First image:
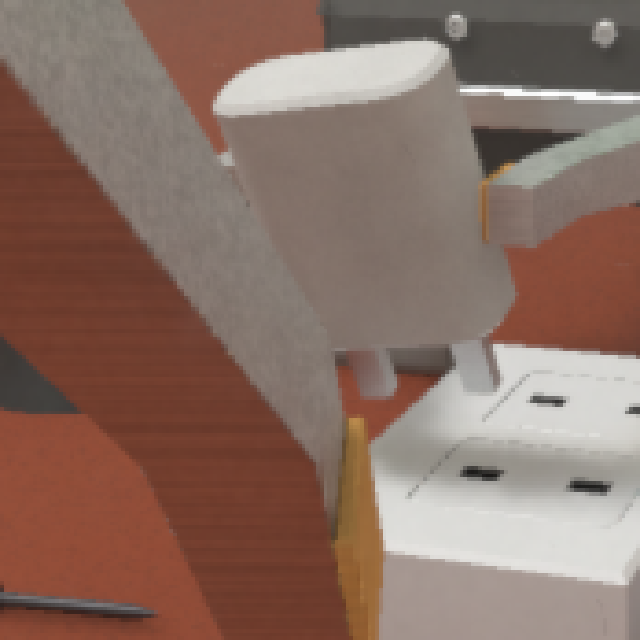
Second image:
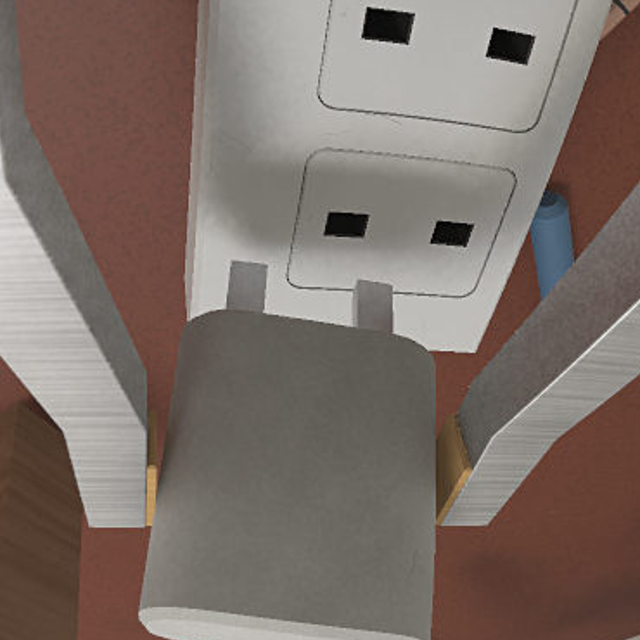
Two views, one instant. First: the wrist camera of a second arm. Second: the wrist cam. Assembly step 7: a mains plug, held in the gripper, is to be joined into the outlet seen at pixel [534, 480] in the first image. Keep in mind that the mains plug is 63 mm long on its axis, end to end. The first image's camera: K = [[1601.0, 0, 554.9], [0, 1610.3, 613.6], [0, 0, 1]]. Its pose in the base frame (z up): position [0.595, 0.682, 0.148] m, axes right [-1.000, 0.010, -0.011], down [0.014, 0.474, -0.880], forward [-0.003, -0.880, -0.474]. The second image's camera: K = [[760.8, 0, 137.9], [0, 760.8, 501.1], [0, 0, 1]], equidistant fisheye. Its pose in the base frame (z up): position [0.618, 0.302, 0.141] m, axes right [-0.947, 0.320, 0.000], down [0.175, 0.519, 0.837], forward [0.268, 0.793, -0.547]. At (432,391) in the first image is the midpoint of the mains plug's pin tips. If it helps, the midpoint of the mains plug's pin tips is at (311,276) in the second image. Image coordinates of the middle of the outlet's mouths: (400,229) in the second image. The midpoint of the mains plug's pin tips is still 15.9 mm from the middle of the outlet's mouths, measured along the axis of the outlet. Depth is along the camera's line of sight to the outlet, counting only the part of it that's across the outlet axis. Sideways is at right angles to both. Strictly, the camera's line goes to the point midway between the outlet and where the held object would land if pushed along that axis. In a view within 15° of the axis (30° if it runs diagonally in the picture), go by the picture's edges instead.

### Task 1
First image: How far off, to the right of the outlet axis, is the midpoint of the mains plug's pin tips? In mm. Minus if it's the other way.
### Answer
-19
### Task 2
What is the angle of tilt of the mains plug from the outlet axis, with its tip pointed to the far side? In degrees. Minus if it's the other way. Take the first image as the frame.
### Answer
10
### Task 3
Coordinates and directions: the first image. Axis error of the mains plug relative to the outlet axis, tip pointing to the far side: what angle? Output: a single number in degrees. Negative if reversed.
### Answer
10
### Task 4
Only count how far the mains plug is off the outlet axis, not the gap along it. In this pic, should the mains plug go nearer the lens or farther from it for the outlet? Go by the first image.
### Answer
Nearer
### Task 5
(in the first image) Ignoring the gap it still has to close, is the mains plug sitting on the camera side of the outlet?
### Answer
No
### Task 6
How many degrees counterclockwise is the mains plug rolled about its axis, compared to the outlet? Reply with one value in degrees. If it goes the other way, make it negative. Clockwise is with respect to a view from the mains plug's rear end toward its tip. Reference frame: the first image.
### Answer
0
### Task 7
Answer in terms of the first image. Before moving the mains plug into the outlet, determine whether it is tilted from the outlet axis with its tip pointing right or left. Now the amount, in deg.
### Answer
Right, 13°
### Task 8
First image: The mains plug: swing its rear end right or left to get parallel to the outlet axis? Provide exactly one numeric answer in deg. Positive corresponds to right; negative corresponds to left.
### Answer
13
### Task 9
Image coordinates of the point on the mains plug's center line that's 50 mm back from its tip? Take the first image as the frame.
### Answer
(352,146)
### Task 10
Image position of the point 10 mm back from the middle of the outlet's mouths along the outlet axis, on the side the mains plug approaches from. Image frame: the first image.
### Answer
(534,431)
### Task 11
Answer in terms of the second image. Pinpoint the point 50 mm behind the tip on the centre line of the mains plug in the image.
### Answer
(291,554)
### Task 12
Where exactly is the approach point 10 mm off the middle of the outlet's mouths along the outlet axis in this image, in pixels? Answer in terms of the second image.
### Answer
(413,261)
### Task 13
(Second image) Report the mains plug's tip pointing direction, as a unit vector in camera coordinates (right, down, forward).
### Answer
[0.15, -0.94, 0.32]
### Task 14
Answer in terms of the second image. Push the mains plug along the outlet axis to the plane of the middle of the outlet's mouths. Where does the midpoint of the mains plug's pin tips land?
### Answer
(297,223)
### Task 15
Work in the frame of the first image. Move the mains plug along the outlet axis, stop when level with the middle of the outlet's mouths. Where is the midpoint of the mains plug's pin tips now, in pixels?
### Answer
(435,468)
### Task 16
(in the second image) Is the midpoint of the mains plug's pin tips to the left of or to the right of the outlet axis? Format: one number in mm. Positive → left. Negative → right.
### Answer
19
